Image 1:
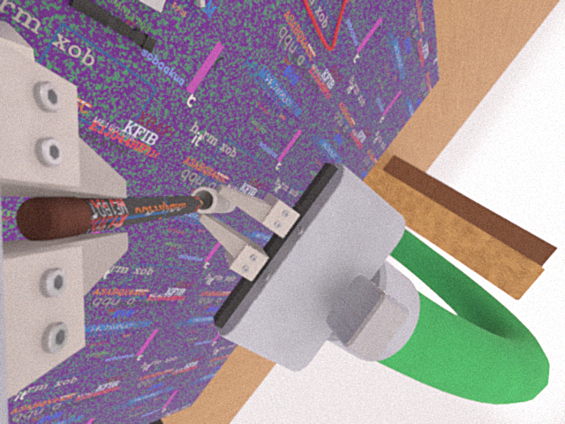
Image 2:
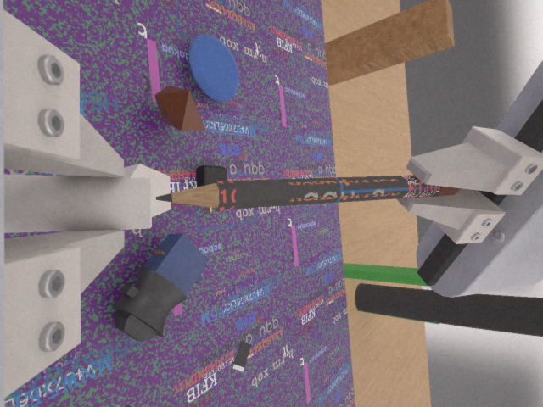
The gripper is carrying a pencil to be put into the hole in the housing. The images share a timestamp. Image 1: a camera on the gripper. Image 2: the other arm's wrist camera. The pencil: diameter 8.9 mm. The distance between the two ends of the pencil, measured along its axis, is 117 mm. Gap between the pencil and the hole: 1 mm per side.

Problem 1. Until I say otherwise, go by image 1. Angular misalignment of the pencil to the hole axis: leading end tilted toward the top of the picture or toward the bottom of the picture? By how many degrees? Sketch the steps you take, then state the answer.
Leading end at (202, 202)
50 mm back along its center line: (167, 206)
If it were straight, that would be at (170, 200)
The difference has a component of 6.5 px toward the bottom of the picture
At about 2.55 px/mm, that's 6.5 / 2.55 = 2.5 mm
Its tail end leans asin(2.5 / 50) = 3° that way, so its leading end points toward the top of the picture
Answer: up, 3 degrees
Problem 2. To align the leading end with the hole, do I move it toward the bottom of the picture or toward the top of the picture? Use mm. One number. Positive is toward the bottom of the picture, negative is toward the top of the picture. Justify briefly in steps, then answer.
Leading end at (202, 202), hole at (203, 200)
Gap along the axis ≈ 1.2 mm
Pushed straight in, it lands at (202, 202)
Its miss has a component of 2.9 px toward the bottom of the picture
Scale that way ≈ 1.83 px/mm
Offset = 2.9 / 1.83 = 1.6 mm
Answer: -1.6
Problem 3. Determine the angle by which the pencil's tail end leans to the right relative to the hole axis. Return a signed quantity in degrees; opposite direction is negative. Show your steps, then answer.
Leading end at (202, 202)
50 mm back along its center line: (167, 206)
If it were straight, that would be at (170, 200)
The difference has a component of 2.5 px to the left
At about 2.54 px/mm, that's 2.5 / 2.54 = 1.0 mm
Its tail end leans asin(1.0 / 50) = 1° that way, so its leading end points to the right
Answer: -1
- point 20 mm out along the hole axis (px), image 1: (193, 198)
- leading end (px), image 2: (155, 198)
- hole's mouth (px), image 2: (151, 203)
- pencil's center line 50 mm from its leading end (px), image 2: (310, 191)
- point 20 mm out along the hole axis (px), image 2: (219, 203)
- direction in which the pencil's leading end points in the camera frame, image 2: [-0.93, 0.06, -0.36]
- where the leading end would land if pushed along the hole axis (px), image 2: (151, 198)
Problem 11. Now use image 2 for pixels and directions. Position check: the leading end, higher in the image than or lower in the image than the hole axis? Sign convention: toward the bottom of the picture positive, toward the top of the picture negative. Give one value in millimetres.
-1.4
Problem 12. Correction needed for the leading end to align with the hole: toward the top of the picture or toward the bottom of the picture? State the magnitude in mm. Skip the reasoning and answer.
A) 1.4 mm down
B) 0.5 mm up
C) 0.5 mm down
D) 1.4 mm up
A
